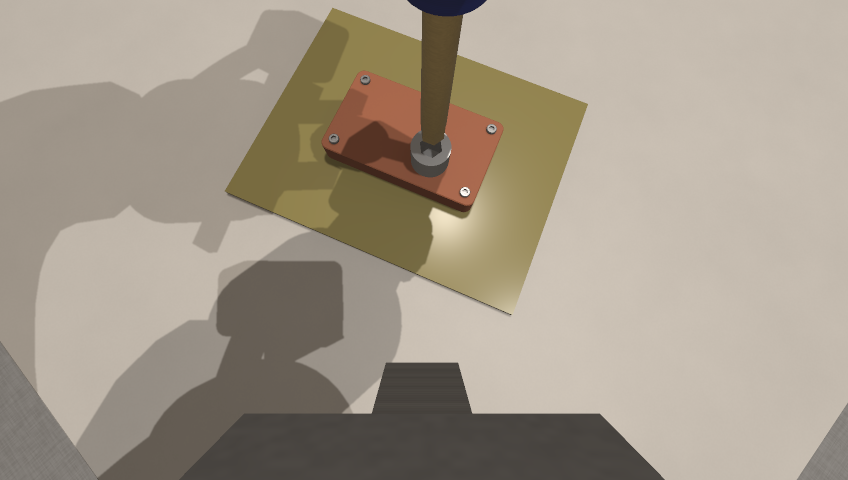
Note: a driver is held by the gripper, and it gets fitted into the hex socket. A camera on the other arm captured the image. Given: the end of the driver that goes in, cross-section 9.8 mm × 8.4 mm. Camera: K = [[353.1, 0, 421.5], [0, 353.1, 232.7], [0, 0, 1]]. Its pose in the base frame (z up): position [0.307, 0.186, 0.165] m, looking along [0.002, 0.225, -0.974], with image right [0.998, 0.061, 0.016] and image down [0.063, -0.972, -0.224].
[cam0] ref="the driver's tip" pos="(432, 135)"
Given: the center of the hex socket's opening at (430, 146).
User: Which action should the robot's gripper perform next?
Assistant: It's lined up and straight, so slide it straight in.

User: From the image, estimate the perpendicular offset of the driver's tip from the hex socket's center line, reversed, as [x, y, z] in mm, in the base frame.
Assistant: [-0.1, 0.2, 0.0]

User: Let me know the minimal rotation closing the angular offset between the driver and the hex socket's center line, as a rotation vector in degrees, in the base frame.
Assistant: [0, 0, 0]

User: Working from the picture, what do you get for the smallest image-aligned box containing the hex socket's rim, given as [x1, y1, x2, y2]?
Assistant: [420, 136, 441, 157]

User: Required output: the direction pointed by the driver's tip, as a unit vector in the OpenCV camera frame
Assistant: [-0.01, 0.23, 0.97]

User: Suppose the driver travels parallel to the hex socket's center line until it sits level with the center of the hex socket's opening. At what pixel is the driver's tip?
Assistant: (431, 147)
